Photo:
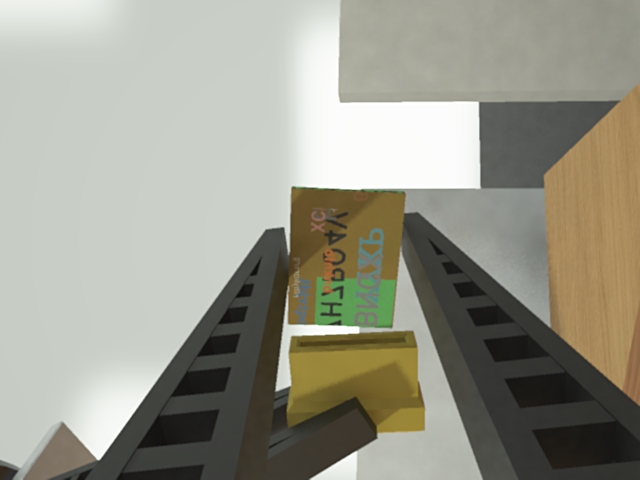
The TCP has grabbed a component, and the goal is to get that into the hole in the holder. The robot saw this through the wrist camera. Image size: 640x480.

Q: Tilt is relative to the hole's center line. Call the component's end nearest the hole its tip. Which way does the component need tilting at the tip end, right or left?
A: Right
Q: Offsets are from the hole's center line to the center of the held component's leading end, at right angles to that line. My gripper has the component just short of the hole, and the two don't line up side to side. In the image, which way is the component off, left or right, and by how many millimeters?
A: Left, 2.7 mm
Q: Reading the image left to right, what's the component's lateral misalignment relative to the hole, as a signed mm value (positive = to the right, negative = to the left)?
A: -2.7 mm
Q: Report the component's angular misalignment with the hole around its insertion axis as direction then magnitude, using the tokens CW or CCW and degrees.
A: CCW 1.7
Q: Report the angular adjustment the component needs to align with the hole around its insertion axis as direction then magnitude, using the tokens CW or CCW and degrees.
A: CW 1.7
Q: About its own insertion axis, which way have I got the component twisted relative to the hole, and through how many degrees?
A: Counterclockwise, through 1.7 degrees.
